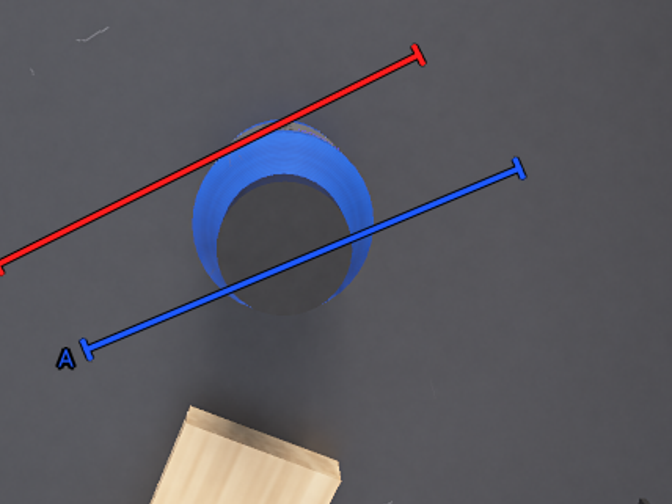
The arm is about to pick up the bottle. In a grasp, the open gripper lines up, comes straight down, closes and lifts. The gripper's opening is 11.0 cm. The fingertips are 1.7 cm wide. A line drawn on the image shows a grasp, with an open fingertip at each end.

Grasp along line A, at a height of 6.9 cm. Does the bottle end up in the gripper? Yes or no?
Yes
